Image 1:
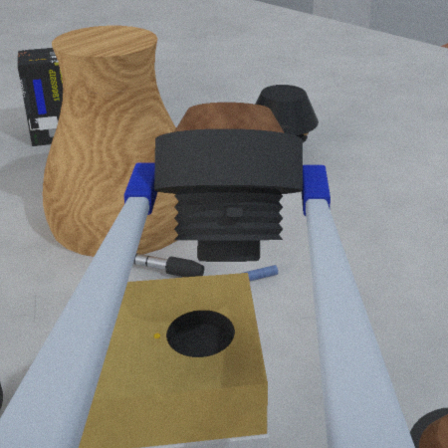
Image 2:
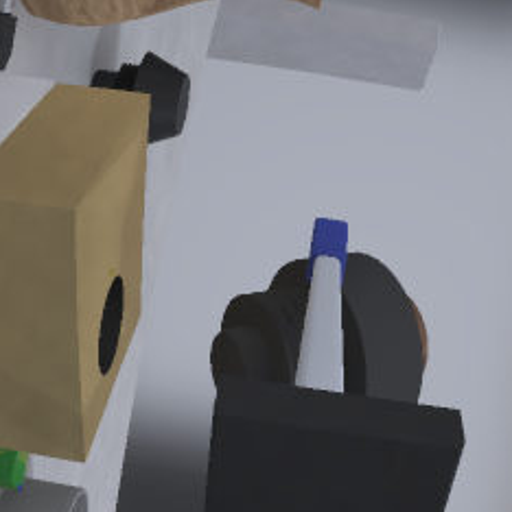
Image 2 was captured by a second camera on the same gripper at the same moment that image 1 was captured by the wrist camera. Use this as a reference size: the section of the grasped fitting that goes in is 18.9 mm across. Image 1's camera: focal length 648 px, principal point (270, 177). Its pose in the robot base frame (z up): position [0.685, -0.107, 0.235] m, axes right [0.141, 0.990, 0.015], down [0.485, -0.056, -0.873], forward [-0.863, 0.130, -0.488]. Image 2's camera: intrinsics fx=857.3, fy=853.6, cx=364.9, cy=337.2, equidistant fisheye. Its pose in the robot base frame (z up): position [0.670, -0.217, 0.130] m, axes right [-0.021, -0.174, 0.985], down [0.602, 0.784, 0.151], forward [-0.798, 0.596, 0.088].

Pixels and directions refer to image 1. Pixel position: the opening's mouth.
(200, 332)

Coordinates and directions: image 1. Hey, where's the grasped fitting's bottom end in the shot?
(228, 260)

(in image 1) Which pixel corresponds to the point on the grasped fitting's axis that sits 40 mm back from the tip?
(229, 129)

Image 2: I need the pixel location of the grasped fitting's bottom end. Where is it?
(228, 372)

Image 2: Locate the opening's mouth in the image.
(111, 325)

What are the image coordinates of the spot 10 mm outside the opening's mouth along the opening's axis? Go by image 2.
(157, 332)

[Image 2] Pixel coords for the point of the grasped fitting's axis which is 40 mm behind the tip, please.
(376, 341)

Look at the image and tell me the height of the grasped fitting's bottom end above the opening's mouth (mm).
25.7 mm

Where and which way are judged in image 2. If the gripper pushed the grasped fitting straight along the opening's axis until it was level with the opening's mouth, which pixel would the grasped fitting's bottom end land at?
(113, 354)

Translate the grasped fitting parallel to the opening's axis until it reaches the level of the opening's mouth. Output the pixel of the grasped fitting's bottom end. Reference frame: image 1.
(230, 325)

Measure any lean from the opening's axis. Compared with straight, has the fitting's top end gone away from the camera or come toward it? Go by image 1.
Away

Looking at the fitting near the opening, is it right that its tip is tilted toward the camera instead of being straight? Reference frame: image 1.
Yes

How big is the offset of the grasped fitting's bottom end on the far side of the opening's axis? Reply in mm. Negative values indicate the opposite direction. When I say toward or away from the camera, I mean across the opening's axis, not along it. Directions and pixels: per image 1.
2.3

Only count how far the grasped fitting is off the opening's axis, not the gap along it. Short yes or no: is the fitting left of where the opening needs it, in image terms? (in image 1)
No

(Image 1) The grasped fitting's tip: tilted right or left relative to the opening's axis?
Left

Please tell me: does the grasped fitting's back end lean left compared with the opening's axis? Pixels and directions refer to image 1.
No
